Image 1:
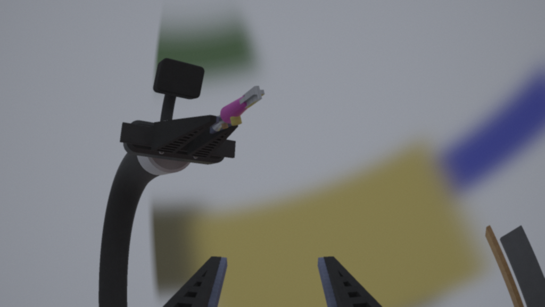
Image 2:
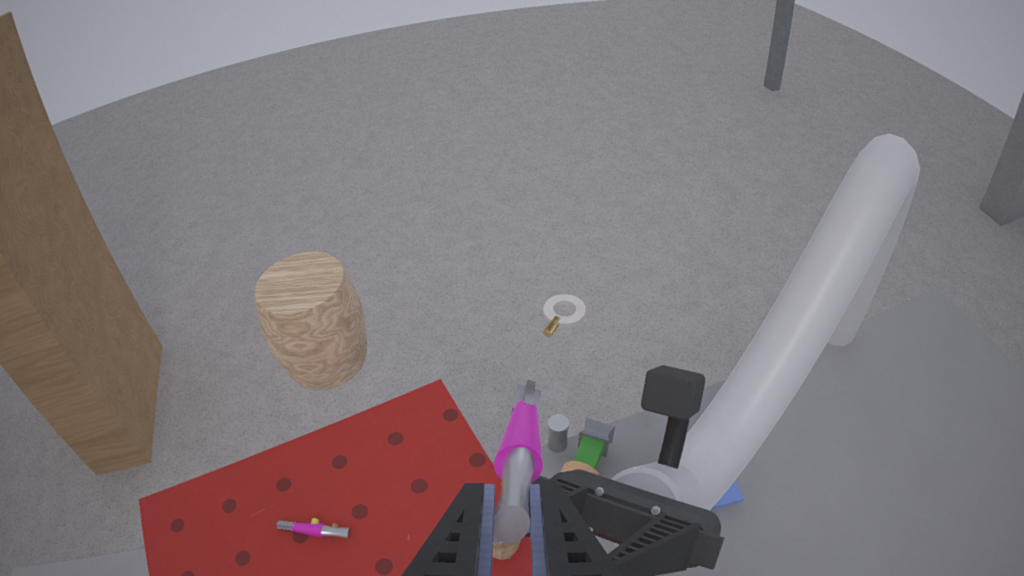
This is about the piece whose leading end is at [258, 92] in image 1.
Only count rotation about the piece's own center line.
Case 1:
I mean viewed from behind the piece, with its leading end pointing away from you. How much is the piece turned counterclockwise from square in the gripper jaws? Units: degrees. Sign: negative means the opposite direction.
-16
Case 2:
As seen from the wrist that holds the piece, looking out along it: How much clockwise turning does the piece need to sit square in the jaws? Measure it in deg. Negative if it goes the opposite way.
-16
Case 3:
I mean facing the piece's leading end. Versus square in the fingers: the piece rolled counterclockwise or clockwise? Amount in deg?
counterclockwise, 16 degrees
